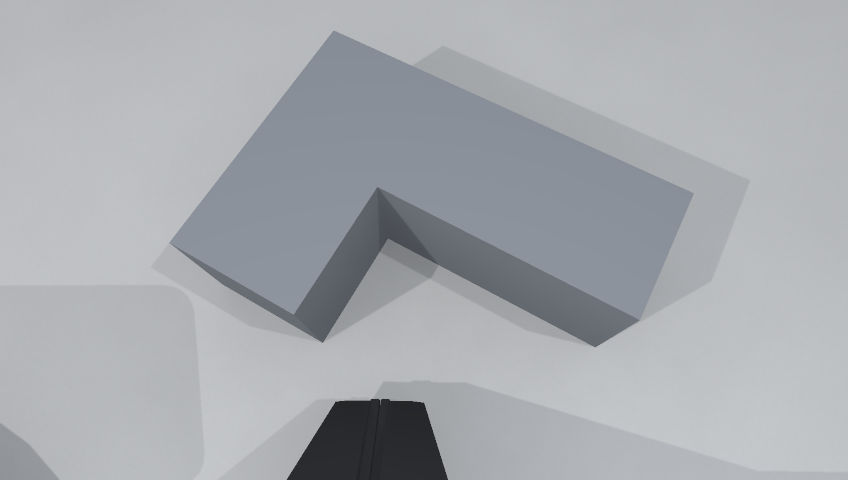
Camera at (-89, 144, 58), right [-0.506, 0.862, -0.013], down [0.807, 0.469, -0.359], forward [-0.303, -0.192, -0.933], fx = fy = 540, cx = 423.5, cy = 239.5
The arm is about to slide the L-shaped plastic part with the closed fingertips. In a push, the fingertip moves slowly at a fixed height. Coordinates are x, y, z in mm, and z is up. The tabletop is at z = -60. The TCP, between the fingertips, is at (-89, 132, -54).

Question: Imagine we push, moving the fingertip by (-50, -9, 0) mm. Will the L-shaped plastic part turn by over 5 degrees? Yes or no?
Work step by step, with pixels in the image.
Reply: The push goes from (381, 413) to (462, 193).
In the image, it goes mostly up.
The center of mass is at (421, 202). Projected to the push's height, it's at (422, 217).
The push's line passes right of the center of mass.
Pushing up, right of the center of mass, turns it counterclockwise.
Answer: Yes
